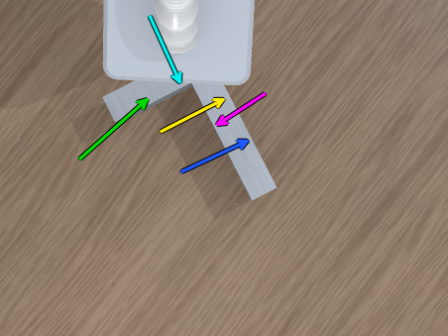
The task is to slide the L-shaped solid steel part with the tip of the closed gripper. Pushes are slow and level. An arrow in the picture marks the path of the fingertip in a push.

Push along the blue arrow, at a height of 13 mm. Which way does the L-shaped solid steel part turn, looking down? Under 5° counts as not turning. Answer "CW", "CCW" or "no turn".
CCW

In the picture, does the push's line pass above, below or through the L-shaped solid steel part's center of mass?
Below it

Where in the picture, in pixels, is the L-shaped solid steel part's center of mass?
[199, 112]

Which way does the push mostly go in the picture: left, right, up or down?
right

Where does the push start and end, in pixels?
From [182, 171] to [246, 141]
